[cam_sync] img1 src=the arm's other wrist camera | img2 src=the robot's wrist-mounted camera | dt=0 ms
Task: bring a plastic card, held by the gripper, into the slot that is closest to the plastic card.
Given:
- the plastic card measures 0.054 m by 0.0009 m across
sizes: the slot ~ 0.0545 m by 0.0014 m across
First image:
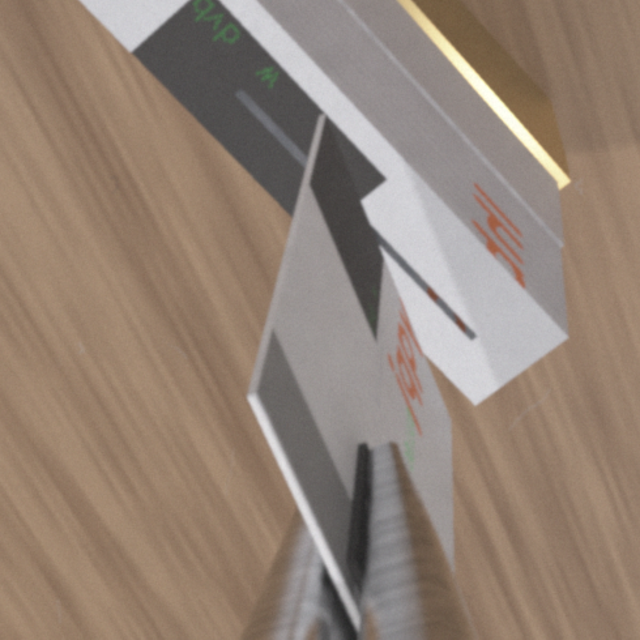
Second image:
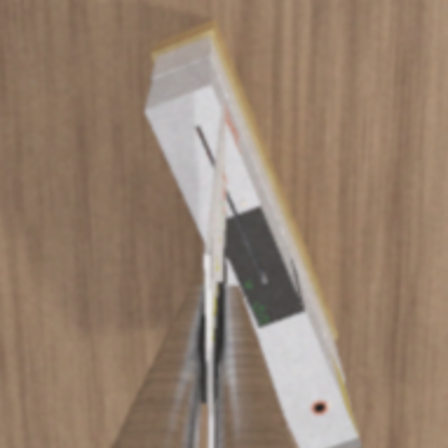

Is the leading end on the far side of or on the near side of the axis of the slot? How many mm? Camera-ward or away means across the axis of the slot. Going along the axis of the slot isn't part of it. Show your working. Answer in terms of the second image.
The second image: leading end at (224, 196), slot at (232, 207)
The first image: leading end at (388, 274), slot at (360, 219)
Let g be the gap along the axis, d the offset away from the second image's camera, and s the offset to the right in the second image
s ≈ -2.2 mm
In the second image it looks -3.5 mm out along the axis: 0.4 g + 0.92 d + 0.01 s = -3.5
In the first image it looks 7.2 mm out along the axis: 0.4 g - 0.74 d + 0.54 s = 7.2
Solving: g = 7.7 mm, d = -7.1 mm
So: near side, 7.1 mm

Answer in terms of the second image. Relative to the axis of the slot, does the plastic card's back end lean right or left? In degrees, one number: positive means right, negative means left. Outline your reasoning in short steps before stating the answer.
Leading end at (224, 196)
50 mm back along its center line: (217, 286)
If it were straight, that would be at (229, 282)
The difference has a component of 12.2 px left
At about 4.52 px/mm, that's 12.2 / 4.52 = 2.7 mm
Its back end leans asin(2.7 / 50) = 3° that way, so its leading end points right
So: -3

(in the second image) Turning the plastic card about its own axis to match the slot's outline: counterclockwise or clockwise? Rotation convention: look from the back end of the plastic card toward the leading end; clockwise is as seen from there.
counterclockwise

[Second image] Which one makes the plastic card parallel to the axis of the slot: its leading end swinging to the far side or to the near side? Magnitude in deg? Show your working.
If it were straight, the plastic card would be seen about 23° from end-on
It's seen about 24° from end-on
Its back end leans 24 - 23 = 1° to the far side, so its leading end points to the near side
So: far side, 1 degree
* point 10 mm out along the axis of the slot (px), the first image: (354, 246)
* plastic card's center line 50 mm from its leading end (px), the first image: (375, 440)
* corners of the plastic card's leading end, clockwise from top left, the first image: (323, 123), (329, 121), (448, 413), (443, 414)
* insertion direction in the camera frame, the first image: [0.01, -0.41, 0.91]
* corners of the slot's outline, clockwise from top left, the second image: (196, 129), (200, 128), (266, 279), (262, 281)
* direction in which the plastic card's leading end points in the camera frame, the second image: [-0.03, -0.38, 0.92]
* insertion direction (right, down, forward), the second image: [-0.08, -0.36, 0.93]
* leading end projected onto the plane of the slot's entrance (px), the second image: (223, 186)
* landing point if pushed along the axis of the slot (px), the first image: (392, 253)
